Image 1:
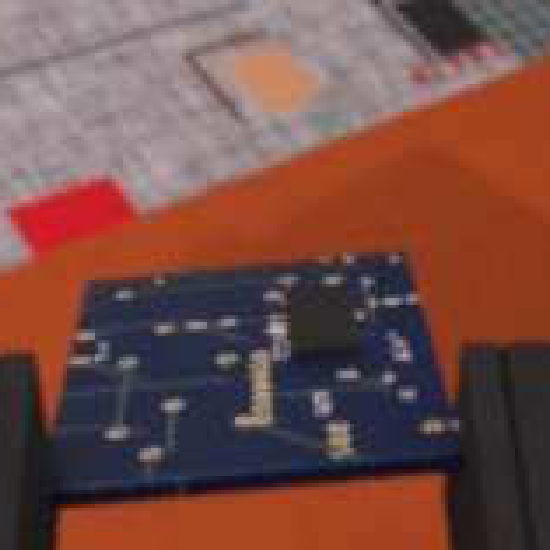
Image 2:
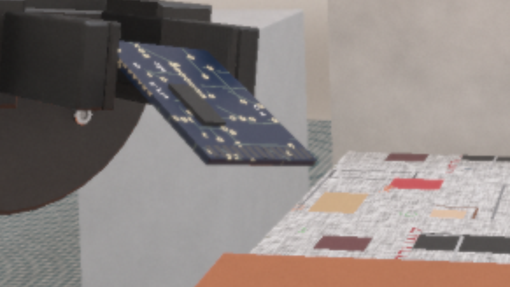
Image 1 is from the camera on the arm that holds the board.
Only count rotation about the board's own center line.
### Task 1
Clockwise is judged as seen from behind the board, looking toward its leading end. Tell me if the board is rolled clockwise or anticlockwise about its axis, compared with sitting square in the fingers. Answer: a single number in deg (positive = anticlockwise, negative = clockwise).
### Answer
+5
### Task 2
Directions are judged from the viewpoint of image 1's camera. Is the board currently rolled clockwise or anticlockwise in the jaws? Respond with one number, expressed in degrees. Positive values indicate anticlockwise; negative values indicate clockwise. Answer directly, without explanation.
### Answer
+5
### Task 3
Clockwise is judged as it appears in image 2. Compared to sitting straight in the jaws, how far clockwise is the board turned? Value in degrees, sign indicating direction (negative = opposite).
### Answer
+5
